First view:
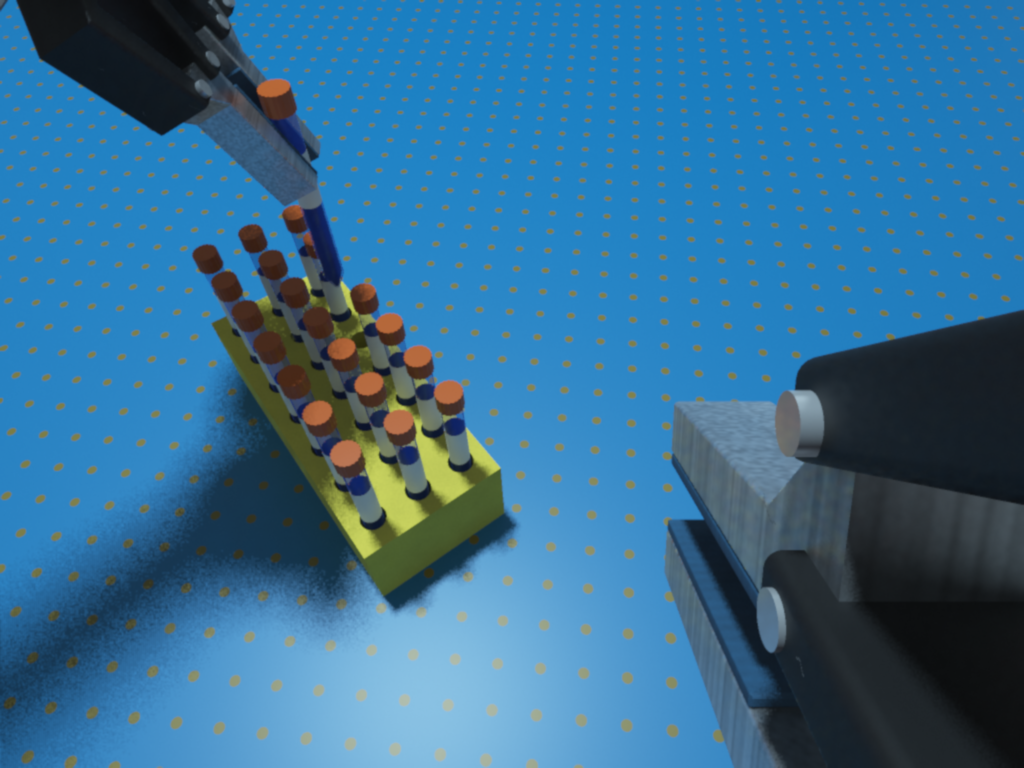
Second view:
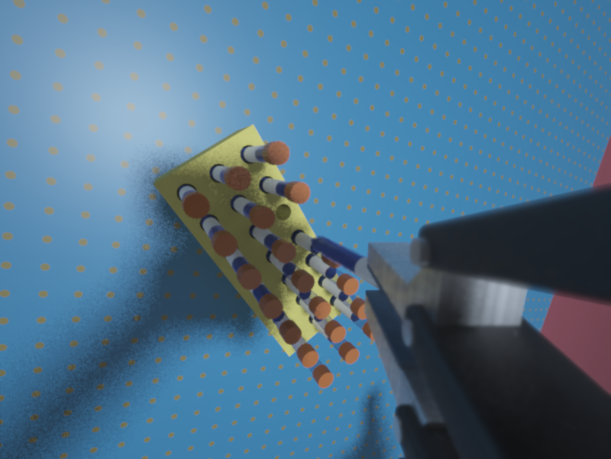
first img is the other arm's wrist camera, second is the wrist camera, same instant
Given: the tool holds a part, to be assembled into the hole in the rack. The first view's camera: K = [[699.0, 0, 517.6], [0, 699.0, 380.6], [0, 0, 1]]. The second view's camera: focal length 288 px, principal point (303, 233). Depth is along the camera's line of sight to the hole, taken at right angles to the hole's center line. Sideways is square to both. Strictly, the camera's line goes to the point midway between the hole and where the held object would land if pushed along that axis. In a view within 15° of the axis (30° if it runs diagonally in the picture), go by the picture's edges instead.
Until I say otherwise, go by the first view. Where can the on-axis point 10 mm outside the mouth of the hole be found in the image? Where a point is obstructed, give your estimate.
(357, 325)
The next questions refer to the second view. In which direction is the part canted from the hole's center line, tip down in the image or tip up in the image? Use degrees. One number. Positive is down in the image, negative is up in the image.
0.0
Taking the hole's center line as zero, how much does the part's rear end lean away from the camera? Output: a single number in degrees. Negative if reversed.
0.0
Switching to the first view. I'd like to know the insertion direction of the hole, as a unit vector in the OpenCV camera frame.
[0.02, 0.60, 0.80]
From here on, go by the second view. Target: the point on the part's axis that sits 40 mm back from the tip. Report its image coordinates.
(359, 265)
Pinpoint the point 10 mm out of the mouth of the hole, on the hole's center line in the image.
(289, 214)
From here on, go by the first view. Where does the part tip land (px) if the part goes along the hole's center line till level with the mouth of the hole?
(359, 352)
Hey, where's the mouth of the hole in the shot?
(361, 339)
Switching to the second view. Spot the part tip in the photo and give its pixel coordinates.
(312, 239)
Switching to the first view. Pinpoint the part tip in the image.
(337, 285)
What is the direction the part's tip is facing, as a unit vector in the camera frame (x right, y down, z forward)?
[0.02, 0.60, 0.80]
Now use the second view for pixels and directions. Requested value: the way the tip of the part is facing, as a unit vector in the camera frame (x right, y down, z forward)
[-0.43, -0.23, 0.87]
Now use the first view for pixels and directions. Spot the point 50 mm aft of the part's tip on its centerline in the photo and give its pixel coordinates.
(305, 185)
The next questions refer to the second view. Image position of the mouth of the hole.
(283, 212)
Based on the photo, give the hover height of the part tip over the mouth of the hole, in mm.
43 mm
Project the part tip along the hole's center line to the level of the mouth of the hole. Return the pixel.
(282, 223)
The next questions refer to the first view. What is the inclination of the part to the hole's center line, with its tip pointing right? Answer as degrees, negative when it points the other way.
0.0
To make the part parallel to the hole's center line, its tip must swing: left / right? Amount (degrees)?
0.0°
